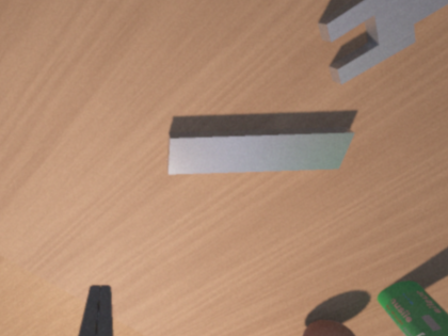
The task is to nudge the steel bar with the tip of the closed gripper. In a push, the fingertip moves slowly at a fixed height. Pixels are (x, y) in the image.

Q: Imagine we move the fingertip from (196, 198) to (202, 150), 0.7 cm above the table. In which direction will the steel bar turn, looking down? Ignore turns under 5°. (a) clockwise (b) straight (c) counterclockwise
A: a
